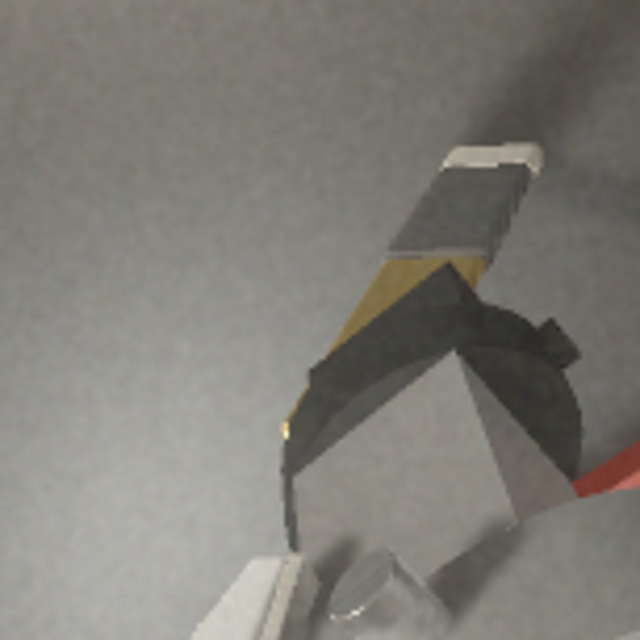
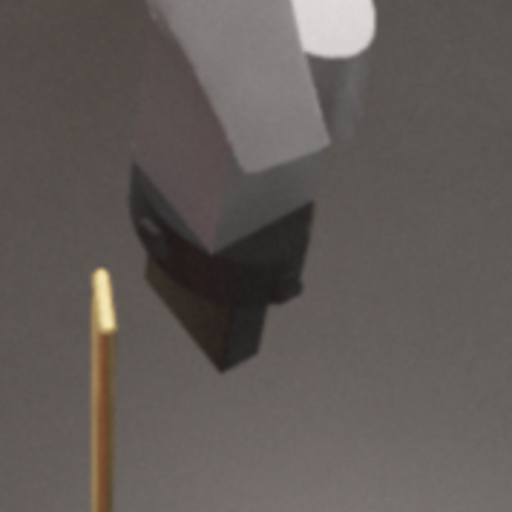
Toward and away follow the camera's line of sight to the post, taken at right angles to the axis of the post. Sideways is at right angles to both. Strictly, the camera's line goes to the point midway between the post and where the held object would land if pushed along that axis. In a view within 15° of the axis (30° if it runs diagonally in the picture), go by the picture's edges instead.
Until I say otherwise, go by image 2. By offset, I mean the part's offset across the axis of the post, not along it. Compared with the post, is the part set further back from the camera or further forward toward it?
Further forward
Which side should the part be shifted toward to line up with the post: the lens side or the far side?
the far side
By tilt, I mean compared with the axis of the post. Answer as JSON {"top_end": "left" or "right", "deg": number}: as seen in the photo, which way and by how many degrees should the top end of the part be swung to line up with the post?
{"top_end": "left", "deg": 4}
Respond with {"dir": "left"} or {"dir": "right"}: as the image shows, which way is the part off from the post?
{"dir": "right"}
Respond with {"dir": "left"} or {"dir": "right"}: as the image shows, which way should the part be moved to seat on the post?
{"dir": "left"}
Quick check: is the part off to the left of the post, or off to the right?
It's off to the right.
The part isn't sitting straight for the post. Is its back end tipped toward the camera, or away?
Toward
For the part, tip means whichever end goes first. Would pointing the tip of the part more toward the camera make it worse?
No
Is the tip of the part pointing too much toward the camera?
No
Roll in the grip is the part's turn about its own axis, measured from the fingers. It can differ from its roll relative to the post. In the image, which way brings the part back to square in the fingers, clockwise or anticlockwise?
clockwise
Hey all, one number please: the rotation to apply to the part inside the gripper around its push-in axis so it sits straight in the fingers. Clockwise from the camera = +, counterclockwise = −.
31°
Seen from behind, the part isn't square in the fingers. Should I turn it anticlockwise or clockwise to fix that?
clockwise
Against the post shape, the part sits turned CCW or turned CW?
CCW
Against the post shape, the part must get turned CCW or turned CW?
CW
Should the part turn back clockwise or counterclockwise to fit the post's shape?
clockwise
